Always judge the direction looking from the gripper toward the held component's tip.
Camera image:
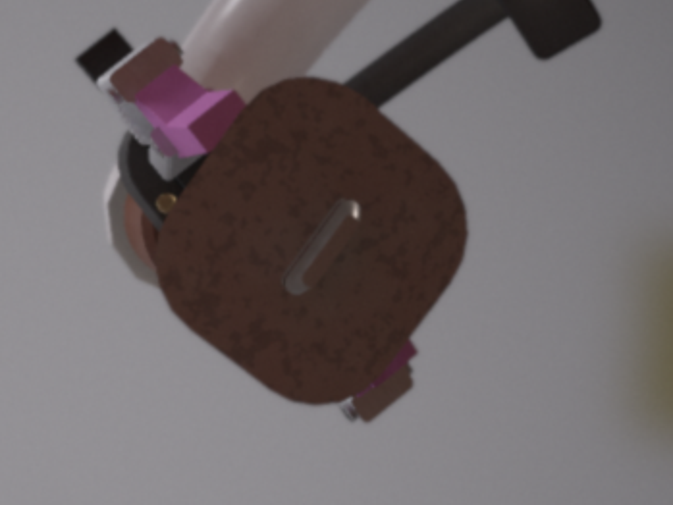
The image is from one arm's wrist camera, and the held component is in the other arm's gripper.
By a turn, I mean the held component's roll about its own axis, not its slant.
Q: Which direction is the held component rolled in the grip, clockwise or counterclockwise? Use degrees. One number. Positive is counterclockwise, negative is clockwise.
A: -16.1
